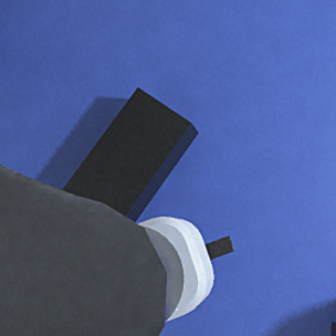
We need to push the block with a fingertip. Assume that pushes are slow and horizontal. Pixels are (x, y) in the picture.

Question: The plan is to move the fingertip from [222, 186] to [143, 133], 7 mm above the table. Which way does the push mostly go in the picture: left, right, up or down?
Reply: left

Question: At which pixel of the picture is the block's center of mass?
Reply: [131, 163]

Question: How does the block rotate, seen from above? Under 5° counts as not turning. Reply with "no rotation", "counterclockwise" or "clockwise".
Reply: counterclockwise
